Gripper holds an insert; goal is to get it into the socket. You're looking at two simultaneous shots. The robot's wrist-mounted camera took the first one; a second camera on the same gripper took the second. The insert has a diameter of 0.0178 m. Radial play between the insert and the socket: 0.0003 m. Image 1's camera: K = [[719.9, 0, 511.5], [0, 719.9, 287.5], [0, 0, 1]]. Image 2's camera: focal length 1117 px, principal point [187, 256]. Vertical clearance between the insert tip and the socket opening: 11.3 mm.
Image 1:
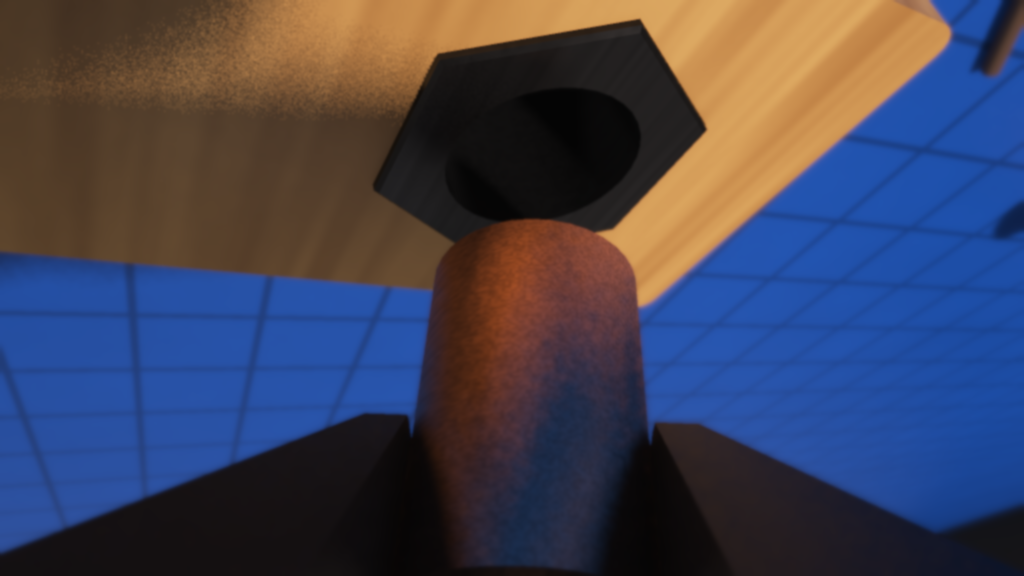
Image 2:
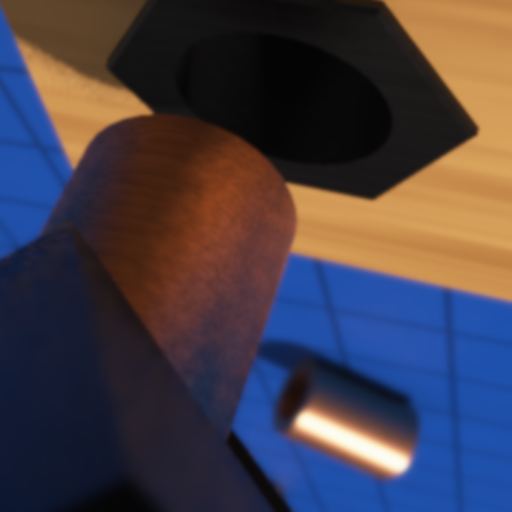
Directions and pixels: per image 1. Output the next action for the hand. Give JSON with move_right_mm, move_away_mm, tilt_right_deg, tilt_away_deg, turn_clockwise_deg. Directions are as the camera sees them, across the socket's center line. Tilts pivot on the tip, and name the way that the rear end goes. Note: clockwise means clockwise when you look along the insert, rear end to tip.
{"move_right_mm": 3.7, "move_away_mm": -2.8, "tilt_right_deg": 12, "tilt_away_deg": 12, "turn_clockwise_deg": 0}
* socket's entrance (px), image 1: [543, 163]
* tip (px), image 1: [534, 290]
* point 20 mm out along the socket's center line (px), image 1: [598, 356]
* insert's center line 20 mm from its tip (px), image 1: [528, 509]
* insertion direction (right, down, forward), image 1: [-0.19, -0.85, 0.50]
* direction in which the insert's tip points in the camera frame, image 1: [0.04, -0.77, 0.64]
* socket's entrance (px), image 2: [281, 103]
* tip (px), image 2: [186, 202]
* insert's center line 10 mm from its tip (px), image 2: [145, 297]
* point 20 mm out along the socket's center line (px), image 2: [210, 321]
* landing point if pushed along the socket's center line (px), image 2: [227, 85]
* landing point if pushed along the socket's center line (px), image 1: [510, 191]
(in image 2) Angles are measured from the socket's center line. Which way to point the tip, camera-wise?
Toward the camera.
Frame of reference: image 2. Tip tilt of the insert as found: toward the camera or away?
As found, the tip is tilted 16° away from the camera.
